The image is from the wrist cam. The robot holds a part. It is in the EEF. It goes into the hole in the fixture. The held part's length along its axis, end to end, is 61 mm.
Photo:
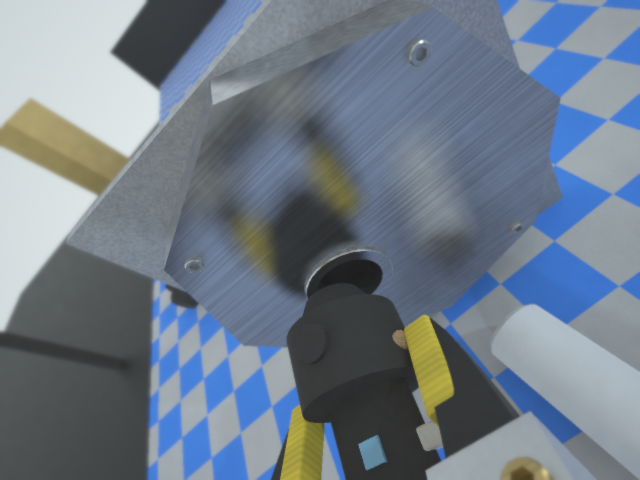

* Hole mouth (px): (350, 284)
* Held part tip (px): (332, 300)
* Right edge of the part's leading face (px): (359, 290)
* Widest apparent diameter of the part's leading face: 56 px
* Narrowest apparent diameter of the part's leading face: 29 px
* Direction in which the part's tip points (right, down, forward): [-0.26, -0.72, 0.65]
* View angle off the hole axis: 53°
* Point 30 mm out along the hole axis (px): (387, 369)
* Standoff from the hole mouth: 2 mm
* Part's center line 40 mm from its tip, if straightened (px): (380, 429)
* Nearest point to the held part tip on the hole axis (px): (352, 289)
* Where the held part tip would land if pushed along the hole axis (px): (330, 295)
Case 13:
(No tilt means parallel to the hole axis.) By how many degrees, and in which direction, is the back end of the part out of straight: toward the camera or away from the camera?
5°, away from the camera
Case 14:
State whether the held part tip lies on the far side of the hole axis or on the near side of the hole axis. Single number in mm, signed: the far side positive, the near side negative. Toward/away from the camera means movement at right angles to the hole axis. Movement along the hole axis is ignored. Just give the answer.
2
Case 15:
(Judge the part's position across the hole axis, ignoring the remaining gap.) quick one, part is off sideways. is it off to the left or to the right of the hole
to the left
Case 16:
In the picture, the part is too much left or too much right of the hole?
Too much left
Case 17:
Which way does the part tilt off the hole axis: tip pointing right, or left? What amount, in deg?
Right, 2°
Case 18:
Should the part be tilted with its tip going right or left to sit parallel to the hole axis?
Left
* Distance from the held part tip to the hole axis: 7 mm
